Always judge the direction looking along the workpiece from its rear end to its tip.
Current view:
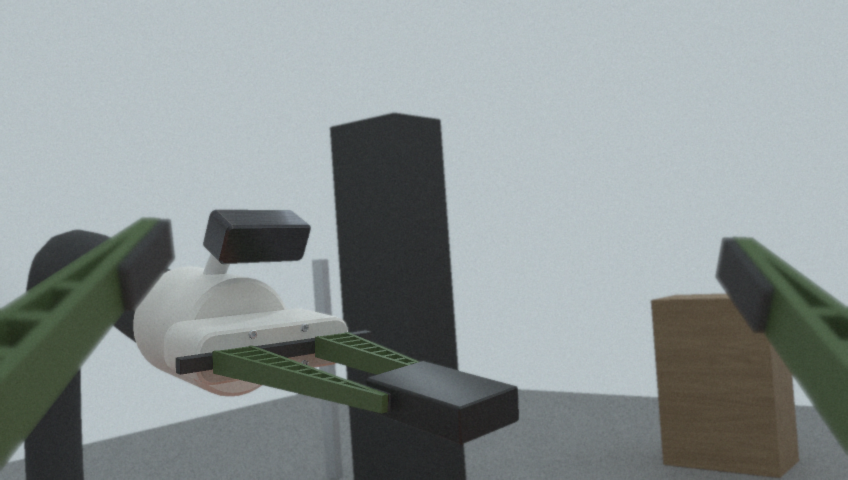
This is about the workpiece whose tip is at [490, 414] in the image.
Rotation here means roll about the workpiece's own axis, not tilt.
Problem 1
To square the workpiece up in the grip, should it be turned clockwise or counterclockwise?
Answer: counterclockwise
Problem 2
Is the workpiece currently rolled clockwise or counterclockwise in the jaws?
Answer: clockwise
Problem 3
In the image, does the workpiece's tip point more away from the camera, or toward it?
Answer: toward
